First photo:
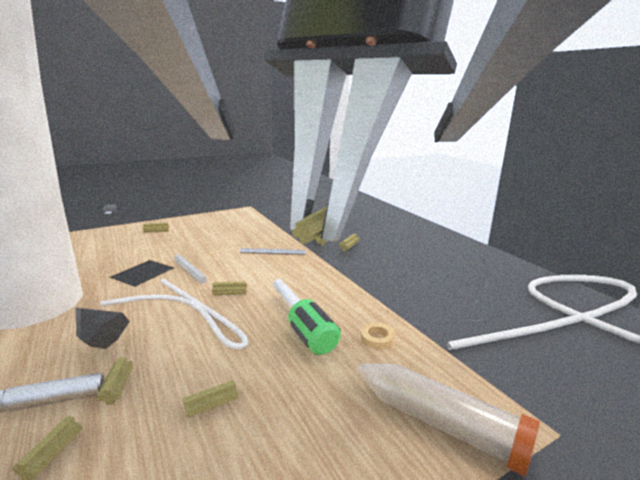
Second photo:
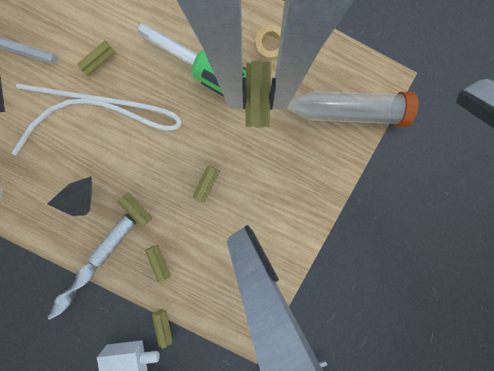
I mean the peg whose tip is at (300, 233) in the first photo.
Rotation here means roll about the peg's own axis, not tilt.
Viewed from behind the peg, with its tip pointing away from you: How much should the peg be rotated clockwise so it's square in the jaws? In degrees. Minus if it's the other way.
-15.3
